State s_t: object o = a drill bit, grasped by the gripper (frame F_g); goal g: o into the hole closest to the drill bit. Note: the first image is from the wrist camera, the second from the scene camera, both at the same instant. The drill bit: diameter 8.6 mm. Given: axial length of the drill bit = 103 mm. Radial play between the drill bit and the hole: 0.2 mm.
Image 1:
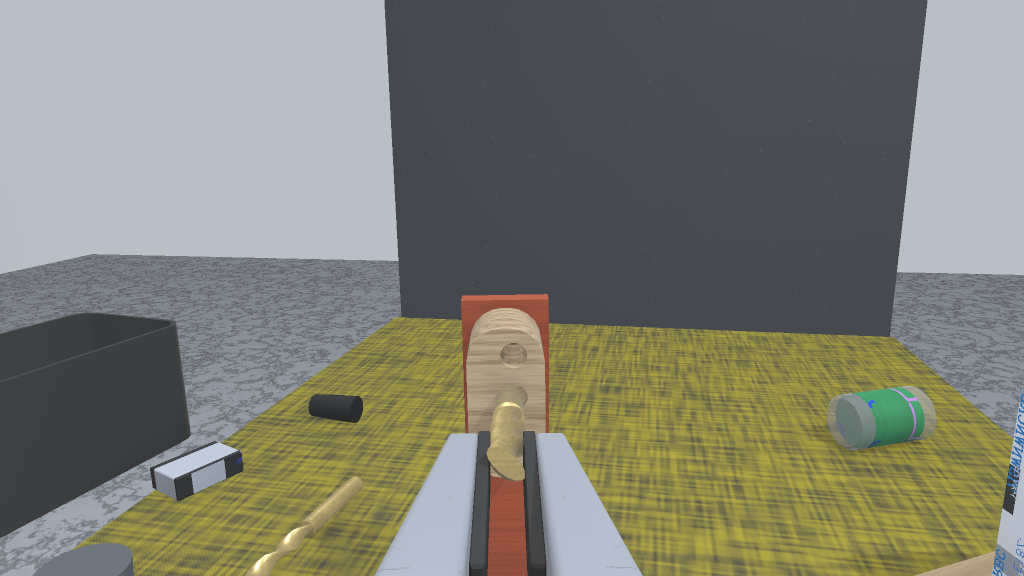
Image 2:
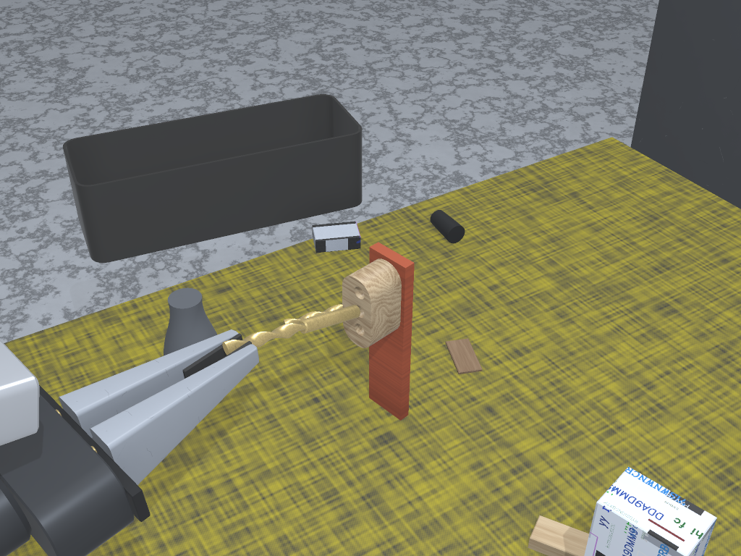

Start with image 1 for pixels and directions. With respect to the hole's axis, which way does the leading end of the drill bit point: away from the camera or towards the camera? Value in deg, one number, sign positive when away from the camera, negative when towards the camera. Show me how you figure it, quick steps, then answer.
Leading end at (509, 398)
50 mm back along its center line: (508, 420)
If it were straight, that would be at (510, 471)
The difference has a component of 47.2 px towards the camera
At about 3.52 px/mm, that's 47.2 / 3.52 = 13.4 mm
Its tail end leans asin(13.4 / 50) = 16° that way, so its leading end points away from the camera
So: 16
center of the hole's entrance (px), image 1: (514, 397)
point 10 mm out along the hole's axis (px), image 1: (514, 409)
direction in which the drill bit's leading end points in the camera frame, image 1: [0.00, 0.05, 1.00]
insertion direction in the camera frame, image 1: [-0.01, -0.22, 0.98]
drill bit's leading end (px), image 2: (356, 311)
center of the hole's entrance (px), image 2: (359, 311)
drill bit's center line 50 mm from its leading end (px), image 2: (297, 328)
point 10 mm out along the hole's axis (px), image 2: (347, 318)
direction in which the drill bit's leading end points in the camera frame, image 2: [0.69, -0.18, 0.70]
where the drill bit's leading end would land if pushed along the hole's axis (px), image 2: (357, 310)
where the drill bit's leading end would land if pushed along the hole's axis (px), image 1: (509, 397)
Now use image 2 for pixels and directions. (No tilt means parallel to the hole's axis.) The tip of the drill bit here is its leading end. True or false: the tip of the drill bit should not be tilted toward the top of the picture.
False
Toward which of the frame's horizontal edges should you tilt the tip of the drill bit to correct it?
Toward the top edge
